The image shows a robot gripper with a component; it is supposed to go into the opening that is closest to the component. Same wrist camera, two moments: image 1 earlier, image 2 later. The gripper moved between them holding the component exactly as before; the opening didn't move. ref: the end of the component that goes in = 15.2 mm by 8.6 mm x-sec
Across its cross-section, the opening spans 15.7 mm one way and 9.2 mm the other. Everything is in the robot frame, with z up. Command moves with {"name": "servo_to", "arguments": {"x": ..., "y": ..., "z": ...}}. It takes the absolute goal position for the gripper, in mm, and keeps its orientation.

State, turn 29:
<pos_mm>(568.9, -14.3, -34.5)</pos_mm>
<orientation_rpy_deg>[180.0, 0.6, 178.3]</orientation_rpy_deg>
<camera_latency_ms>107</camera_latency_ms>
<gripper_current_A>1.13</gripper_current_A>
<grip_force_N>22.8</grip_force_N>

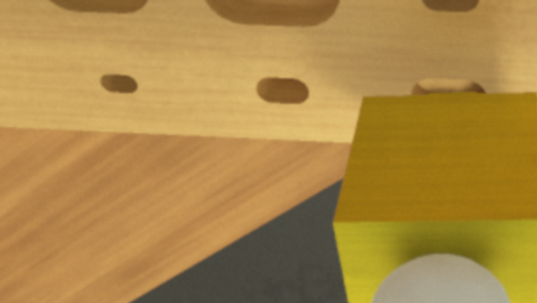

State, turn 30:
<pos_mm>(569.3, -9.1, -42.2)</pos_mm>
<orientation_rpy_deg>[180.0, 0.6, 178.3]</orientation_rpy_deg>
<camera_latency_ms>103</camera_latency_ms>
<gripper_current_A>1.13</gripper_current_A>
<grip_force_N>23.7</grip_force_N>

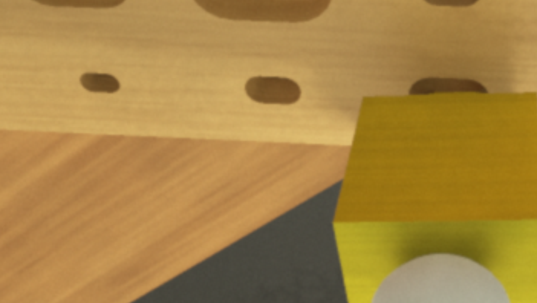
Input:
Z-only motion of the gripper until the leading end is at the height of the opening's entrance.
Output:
{"name": "servo_to", "arguments": {"x": 569.3, "y": -9.1, "z": -47.6}}
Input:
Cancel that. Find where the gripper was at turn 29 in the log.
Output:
(568.9, -14.3, -34.5)
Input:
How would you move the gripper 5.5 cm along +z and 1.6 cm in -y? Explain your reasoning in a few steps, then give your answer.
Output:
Now at (569.3, -9.1, -42.2)
Move by (0.0, -16.0, 55.0)
x: 569.3 + 0.0 = 569.3
y: -9.1 - 16.0 = -25.1
z: -42.2 + 55.0 = 12.8
Answer: {"name": "servo_to", "arguments": {"x": 569.3, "y": -25.1, "z": 12.8}}
